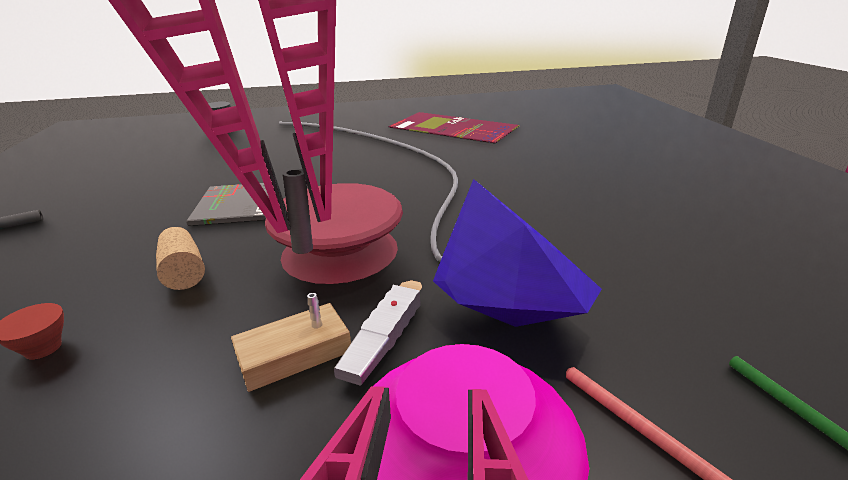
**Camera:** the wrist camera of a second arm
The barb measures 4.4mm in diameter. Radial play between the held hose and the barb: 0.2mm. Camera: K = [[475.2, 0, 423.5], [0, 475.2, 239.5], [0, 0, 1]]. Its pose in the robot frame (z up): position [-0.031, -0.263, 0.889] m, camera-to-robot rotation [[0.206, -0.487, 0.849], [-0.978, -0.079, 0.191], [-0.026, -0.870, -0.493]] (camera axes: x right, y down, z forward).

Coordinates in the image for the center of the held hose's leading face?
(302,249)

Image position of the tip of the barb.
(311,295)

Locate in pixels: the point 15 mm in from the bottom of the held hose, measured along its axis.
(298,210)

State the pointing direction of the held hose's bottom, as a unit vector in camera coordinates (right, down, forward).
[-0.02, 0.87, 0.48]

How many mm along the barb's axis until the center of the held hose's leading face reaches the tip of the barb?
25.9 mm

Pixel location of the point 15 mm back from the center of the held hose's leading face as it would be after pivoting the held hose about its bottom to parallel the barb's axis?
(296,211)

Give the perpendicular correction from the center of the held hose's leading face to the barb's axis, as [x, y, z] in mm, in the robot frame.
[7.4, 3.7, 0.0]

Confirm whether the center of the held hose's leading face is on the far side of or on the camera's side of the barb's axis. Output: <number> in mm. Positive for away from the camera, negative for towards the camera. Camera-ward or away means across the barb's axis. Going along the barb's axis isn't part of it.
-8.3

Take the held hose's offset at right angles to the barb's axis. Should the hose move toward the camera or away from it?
away

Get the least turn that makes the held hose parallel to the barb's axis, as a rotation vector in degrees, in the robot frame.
[-3, -1, 0]

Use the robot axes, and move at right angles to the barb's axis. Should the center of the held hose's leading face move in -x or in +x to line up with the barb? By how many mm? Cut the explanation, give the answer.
7.4 mm +x

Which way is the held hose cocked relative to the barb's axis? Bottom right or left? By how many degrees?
3° left

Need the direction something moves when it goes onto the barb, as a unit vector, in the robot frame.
[0.00, 0.00, -1.00]

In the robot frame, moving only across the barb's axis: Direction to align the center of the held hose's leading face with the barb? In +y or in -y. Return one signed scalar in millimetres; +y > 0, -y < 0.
3.7
